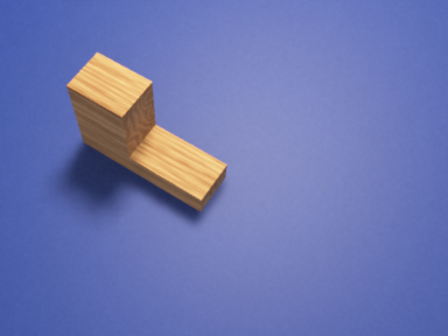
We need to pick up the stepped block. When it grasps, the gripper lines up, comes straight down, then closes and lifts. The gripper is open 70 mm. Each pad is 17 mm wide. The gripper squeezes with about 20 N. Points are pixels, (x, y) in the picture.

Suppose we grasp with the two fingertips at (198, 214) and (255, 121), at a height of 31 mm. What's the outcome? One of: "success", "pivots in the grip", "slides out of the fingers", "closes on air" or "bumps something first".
closes on air
